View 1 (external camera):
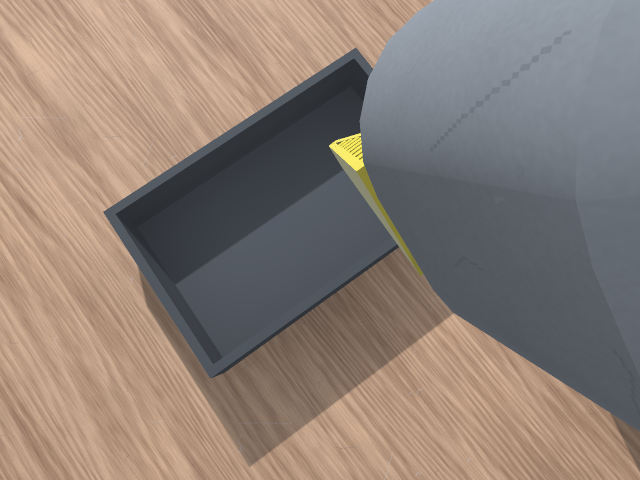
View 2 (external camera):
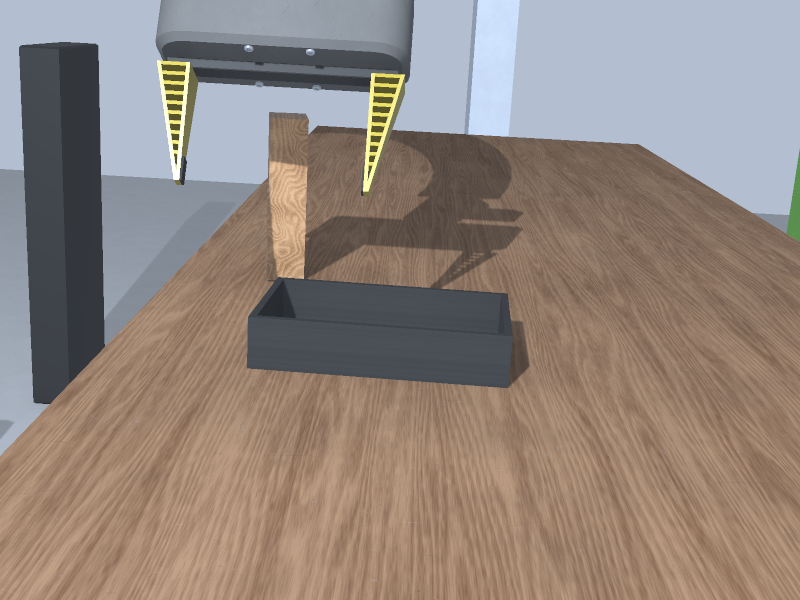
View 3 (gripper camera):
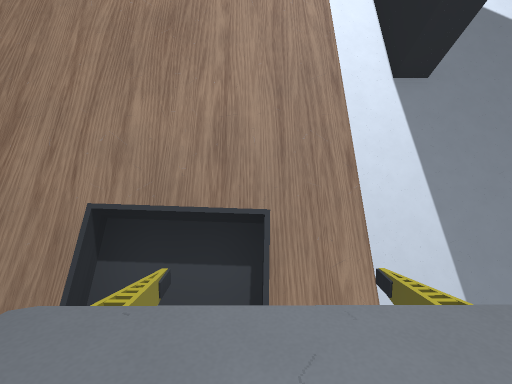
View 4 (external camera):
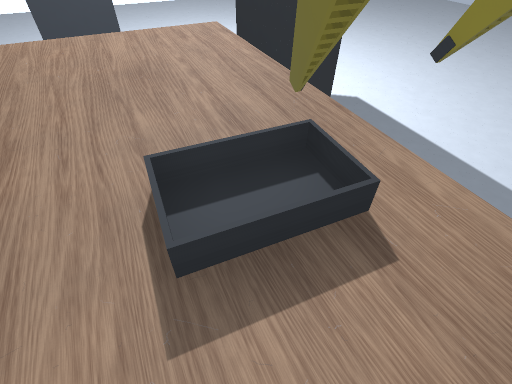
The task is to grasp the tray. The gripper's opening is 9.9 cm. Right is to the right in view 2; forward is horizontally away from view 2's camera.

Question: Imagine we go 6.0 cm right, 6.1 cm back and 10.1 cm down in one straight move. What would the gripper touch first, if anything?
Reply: The tray
